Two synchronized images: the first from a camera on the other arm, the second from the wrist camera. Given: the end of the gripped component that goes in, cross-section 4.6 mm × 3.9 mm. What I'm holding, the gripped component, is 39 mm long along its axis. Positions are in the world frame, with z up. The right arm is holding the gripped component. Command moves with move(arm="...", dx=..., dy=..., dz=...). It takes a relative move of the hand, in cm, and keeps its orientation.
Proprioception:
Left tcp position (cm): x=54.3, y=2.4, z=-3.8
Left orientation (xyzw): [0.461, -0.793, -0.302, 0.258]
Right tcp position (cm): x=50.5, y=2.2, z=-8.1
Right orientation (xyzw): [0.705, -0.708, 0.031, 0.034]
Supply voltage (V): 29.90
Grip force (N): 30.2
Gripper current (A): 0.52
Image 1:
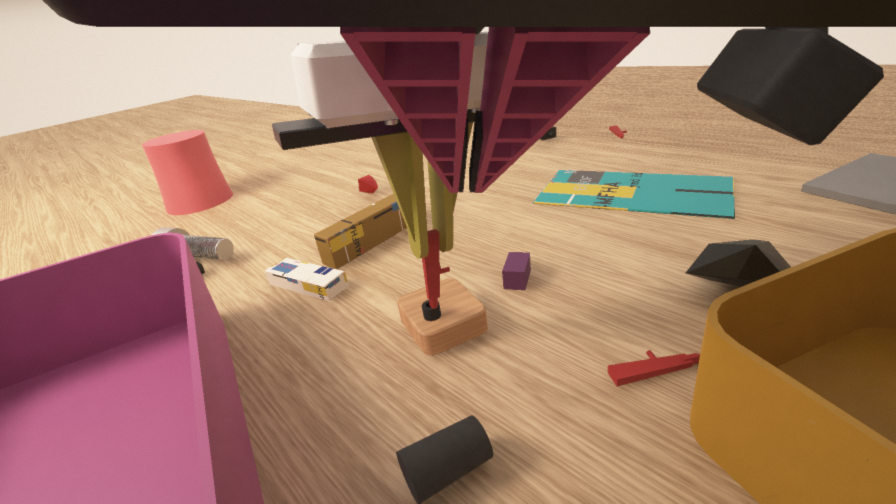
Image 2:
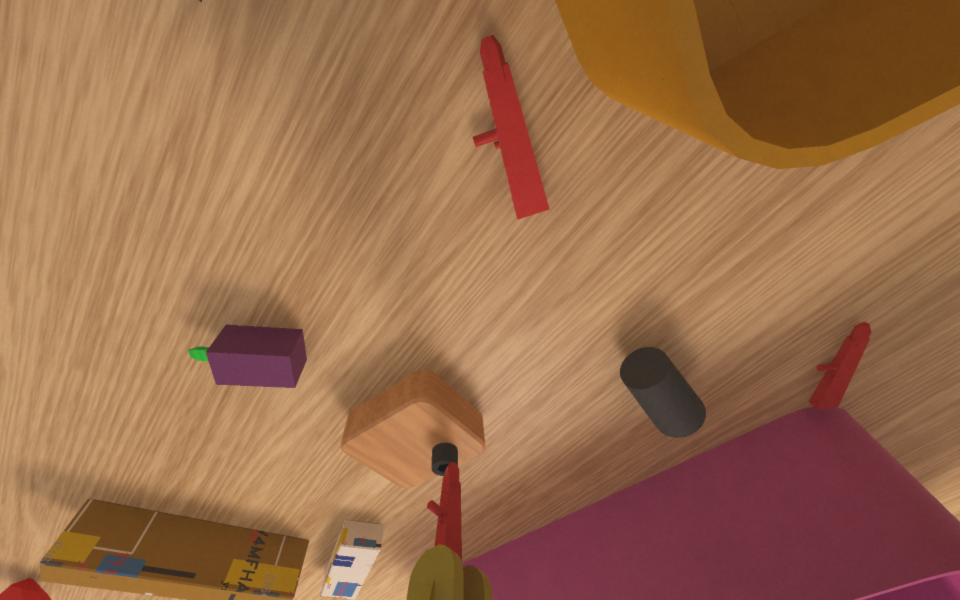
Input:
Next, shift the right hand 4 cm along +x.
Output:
move(arm="right", dx=4.0, dy=0.0, dz=0.0)

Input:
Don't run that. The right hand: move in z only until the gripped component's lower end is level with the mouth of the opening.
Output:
move(arm="right", dx=0.0, dy=0.0, dz=0.0)

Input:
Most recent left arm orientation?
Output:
[0.461, -0.793, -0.302, 0.258]
